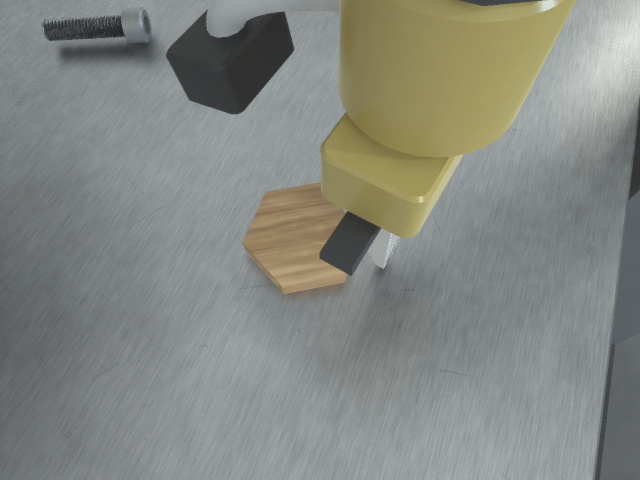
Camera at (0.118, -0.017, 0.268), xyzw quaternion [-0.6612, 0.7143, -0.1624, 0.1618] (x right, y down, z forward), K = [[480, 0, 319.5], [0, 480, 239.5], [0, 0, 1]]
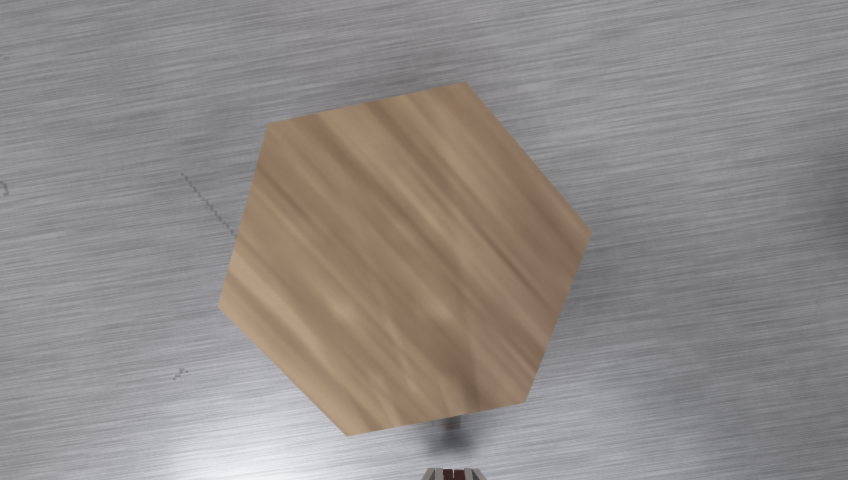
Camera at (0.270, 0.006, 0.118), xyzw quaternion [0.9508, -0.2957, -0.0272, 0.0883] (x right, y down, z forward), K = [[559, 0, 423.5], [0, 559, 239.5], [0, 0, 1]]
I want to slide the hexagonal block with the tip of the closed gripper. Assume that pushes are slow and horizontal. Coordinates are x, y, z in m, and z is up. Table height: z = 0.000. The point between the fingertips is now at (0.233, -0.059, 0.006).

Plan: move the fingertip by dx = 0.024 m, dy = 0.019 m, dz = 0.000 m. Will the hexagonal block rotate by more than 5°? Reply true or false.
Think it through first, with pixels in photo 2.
The push goes from (453, 478) to (497, 354).
In photo 2, it goes mostly up.
The center of mass is at (403, 262).
The push's line passes right of the center of mass.
Pushing up, right of the center of mass, turns it counterclockwise.
Answer: true
